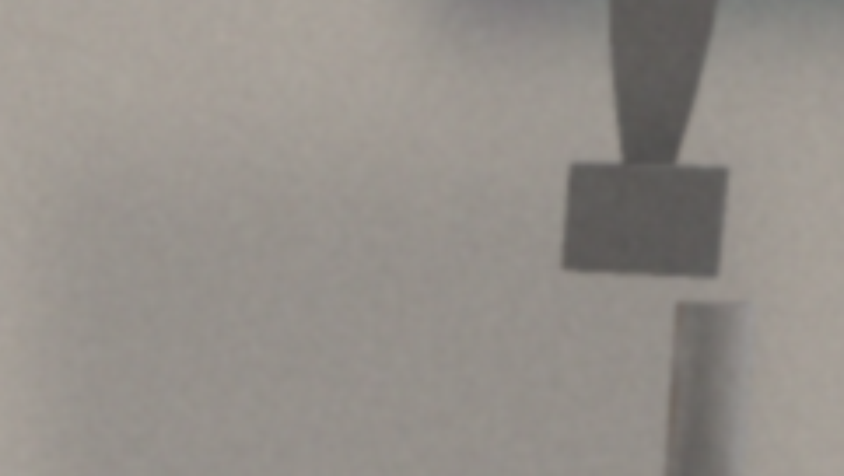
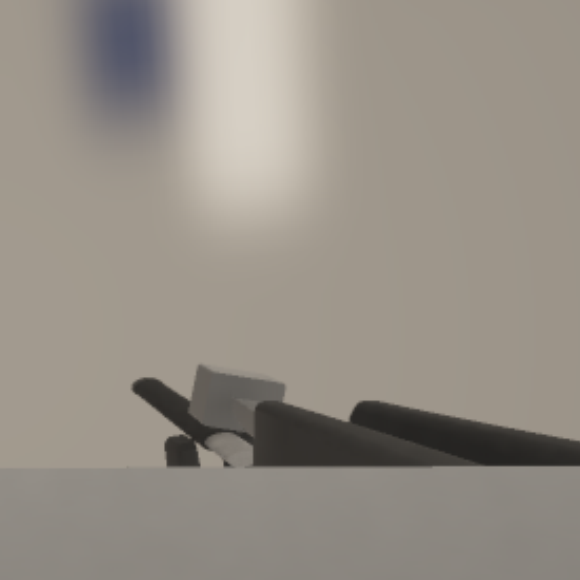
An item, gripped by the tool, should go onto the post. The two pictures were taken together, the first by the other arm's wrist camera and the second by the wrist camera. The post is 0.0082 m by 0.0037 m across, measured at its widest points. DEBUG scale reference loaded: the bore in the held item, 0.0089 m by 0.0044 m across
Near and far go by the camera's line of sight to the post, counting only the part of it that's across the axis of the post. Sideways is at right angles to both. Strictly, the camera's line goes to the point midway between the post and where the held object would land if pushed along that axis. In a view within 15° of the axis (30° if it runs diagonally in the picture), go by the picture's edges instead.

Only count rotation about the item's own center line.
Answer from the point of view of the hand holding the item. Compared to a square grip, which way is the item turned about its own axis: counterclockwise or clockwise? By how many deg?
Clockwise, 10°
